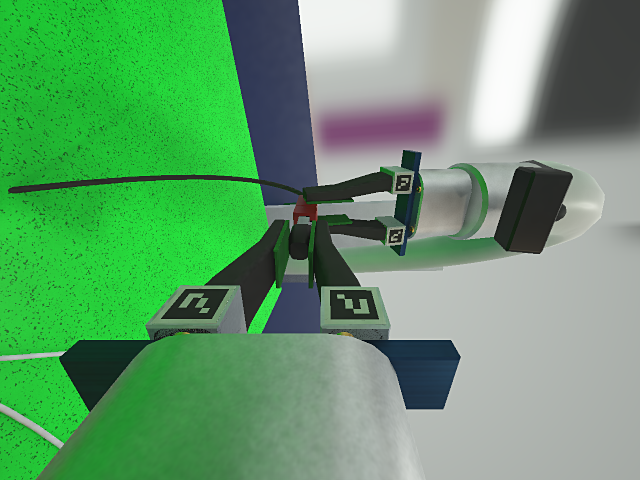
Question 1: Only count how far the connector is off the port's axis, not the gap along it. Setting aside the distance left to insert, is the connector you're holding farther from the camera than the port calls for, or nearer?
Nearer
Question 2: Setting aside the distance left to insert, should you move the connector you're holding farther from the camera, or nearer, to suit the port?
Farther
